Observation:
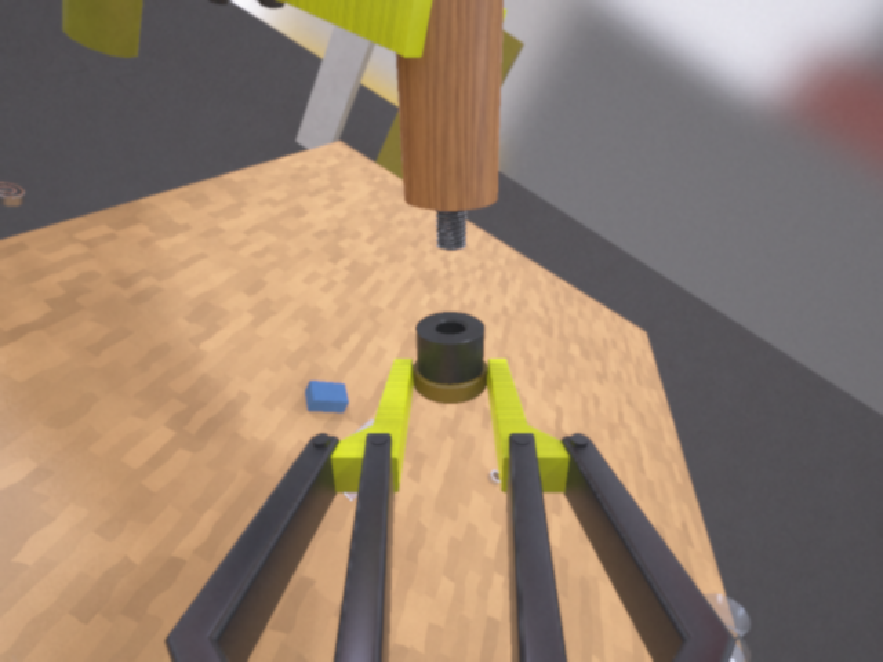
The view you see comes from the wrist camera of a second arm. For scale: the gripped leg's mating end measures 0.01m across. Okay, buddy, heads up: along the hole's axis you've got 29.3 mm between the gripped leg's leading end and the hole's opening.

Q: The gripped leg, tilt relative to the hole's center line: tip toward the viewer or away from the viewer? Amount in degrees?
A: away, 2°
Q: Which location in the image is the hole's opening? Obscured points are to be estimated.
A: [450, 326]
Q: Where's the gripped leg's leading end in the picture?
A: [451, 246]
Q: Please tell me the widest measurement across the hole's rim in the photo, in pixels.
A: 30 px
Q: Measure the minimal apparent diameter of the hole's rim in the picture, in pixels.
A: 14 px
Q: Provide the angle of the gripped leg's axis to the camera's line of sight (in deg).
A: 70°
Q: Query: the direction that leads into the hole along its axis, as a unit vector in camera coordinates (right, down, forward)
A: [0.00, 0.89, 0.46]
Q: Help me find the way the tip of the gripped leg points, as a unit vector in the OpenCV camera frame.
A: [0.01, 0.87, 0.49]
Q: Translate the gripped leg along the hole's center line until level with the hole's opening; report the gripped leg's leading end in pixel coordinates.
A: [451, 327]
